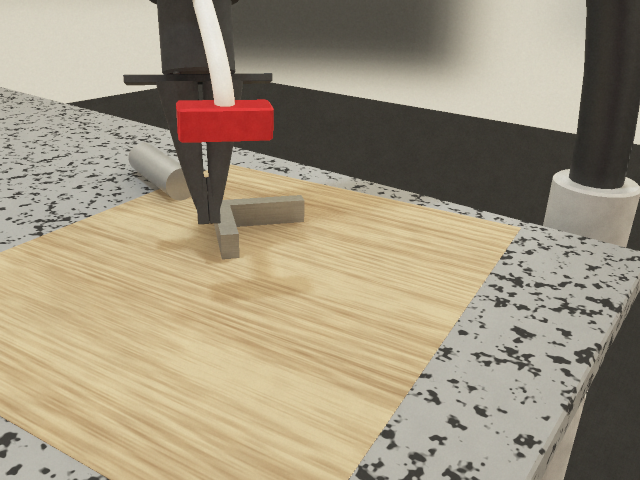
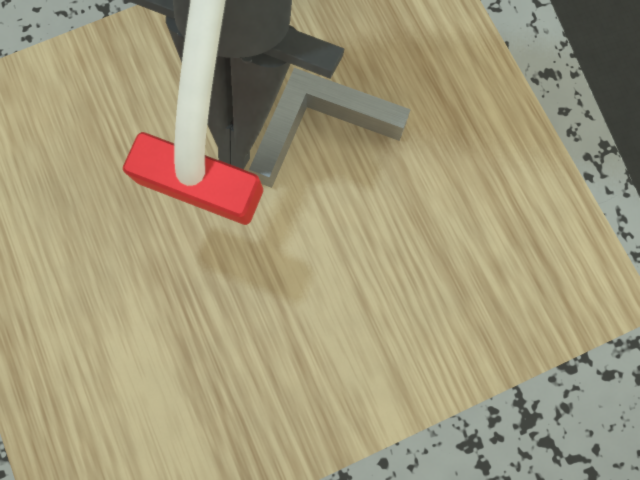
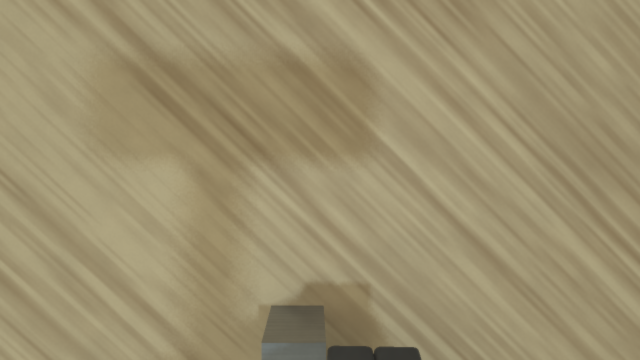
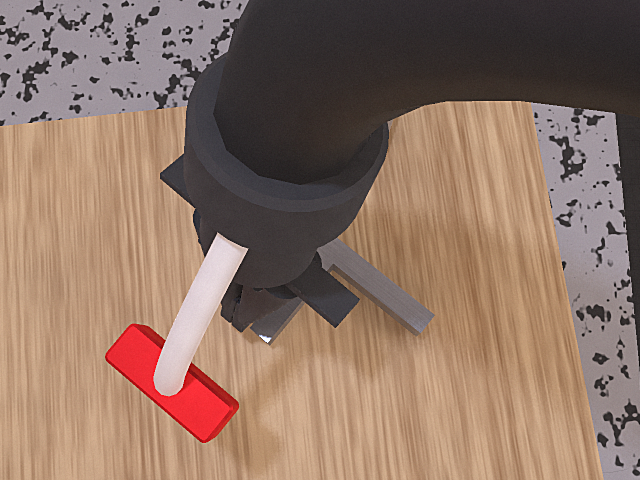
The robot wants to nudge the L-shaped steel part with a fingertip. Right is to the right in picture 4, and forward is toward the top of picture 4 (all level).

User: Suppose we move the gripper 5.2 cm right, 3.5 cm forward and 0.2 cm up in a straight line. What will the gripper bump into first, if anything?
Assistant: Nothing
